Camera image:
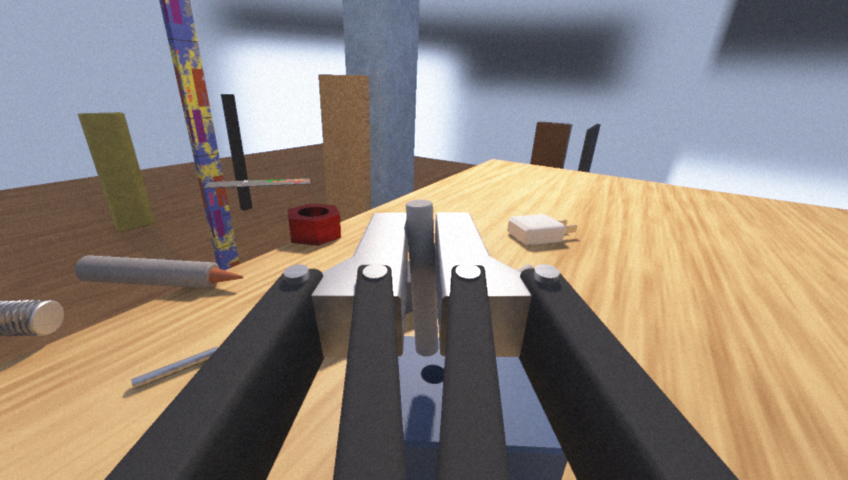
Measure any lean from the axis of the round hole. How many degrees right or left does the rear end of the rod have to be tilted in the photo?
5° right.
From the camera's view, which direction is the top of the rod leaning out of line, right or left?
Left
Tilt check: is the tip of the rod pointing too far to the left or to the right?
right
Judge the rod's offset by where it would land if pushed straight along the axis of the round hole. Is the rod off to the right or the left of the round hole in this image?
The left
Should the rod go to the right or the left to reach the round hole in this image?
The right
